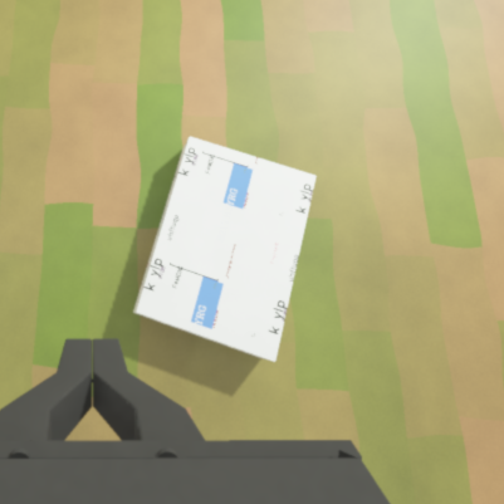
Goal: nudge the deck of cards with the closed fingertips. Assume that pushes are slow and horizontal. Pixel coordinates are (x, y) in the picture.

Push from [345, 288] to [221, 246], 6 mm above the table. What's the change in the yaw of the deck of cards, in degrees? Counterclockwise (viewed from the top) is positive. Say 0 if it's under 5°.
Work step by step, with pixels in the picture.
In the picture, it goes mostly left.
The center of mass is at [224, 244].
The push's line passes through the center of mass.
Pushing left, through the center of mass, slides it with almost no turn.
Answer: 0
